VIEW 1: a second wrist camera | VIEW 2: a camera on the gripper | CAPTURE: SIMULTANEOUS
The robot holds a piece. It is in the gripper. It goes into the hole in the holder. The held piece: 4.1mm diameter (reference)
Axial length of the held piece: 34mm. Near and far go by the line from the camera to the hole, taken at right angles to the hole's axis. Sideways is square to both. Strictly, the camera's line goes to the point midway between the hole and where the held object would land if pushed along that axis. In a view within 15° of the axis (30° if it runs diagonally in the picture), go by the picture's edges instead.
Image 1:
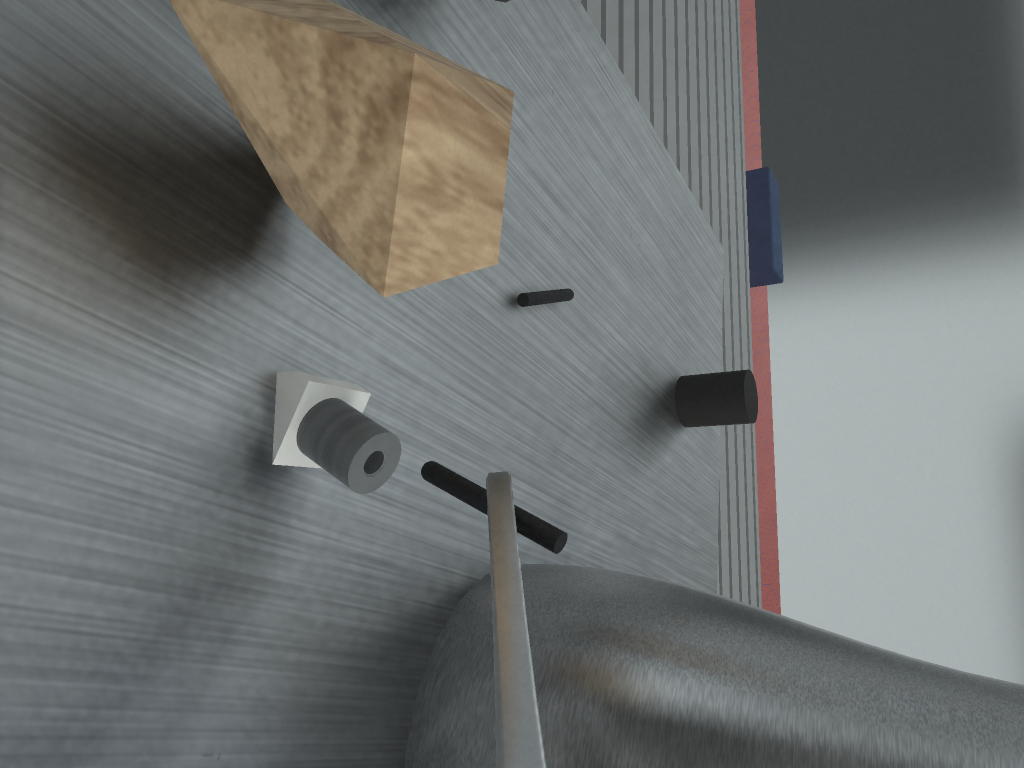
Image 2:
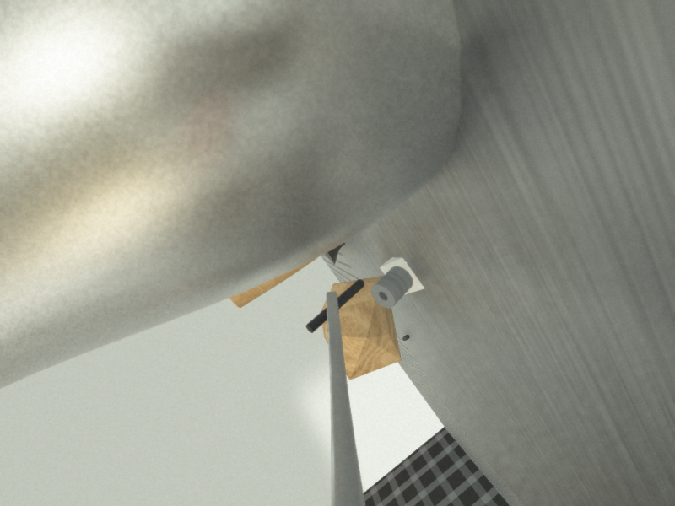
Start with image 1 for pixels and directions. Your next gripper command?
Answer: Tilt the piece's tail end 3.9° down in the image, pivoting on its tip. Shift the piece 4.6 mm down in the image and 10.0 mm towards the camera. Then slide it straight in.
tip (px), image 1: [424, 467]
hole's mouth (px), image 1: [375, 463]
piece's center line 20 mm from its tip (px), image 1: [501, 510]
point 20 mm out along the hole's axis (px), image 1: [450, 515]
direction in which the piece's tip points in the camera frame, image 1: [-0.78, -0.34, 0.53]
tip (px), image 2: [363, 281]
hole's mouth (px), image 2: [382, 296]
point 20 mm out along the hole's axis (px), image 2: [355, 324]
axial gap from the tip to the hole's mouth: 2.9 mm
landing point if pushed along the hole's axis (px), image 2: [366, 277]
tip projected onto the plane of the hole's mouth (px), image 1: [414, 460]
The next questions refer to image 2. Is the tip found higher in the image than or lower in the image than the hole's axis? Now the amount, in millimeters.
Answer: 11.0 mm higher
